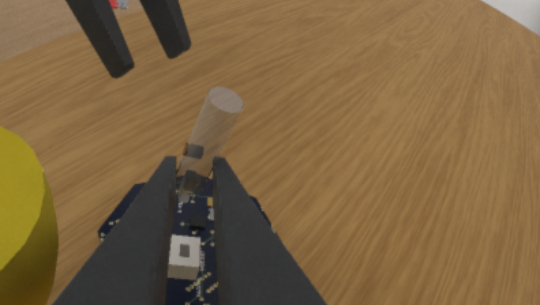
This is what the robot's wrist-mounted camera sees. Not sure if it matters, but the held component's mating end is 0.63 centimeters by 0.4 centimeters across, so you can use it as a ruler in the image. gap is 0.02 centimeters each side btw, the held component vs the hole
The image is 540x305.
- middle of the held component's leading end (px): (181, 197)
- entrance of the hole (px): (184, 250)
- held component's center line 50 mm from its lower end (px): (224, 101)
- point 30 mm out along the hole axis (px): (193, 206)
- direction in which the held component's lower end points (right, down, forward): [-0.30, 0.66, 0.69]
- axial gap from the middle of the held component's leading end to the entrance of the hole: 23 mm
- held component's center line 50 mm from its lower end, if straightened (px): (198, 95)
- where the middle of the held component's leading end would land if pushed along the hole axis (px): (176, 230)

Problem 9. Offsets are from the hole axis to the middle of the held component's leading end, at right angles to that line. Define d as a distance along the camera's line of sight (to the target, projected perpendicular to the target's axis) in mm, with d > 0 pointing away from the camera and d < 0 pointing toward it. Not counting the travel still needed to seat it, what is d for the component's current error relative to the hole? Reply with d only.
10

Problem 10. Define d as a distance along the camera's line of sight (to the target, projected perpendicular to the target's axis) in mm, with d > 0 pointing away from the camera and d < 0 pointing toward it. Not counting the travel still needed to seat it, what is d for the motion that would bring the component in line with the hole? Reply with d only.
-10

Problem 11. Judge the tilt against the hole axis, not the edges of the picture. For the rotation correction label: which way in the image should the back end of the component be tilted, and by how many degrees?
Left, 10°

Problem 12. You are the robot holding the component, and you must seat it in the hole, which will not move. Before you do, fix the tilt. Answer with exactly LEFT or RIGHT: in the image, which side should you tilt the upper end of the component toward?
LEFT

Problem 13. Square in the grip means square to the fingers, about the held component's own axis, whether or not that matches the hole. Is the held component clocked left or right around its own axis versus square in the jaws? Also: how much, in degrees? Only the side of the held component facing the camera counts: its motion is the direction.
0°
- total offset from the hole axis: 11 mm
